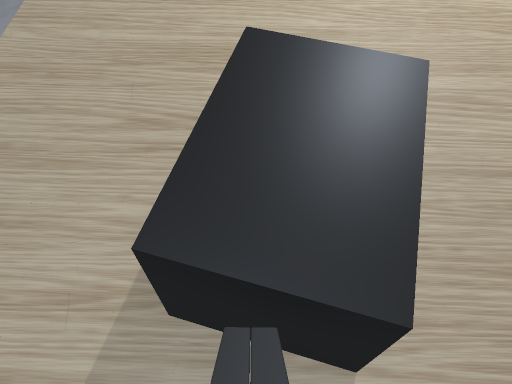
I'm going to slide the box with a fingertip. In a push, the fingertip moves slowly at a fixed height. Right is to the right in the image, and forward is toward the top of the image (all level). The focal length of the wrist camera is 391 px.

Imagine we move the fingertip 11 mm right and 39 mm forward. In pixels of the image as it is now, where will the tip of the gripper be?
(277, 239)

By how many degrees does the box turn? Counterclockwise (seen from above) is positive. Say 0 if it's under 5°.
0
